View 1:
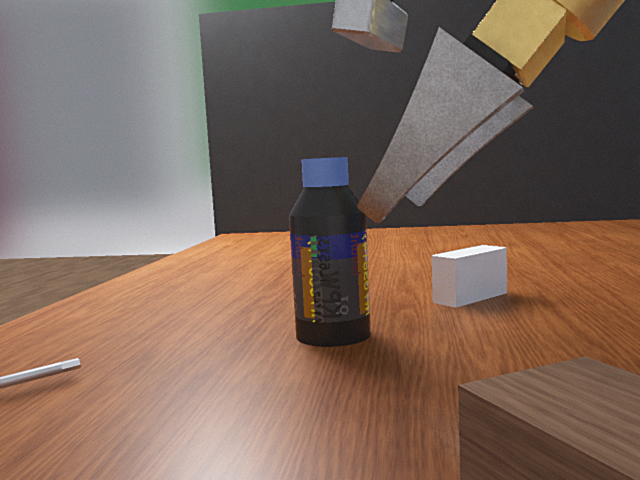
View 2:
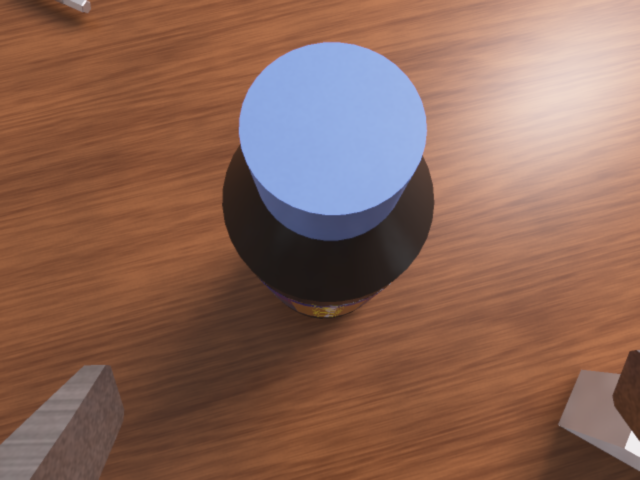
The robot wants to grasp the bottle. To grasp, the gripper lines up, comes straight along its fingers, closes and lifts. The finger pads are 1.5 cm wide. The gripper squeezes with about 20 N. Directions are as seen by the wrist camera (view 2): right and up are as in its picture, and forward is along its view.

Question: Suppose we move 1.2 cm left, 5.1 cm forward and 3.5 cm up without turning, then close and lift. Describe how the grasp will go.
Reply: It's held firmly, and lifts cleanly.

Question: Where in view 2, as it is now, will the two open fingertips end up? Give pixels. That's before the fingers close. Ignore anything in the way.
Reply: (151, 221) and (471, 213)

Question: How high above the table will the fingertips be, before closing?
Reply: 3.8 cm
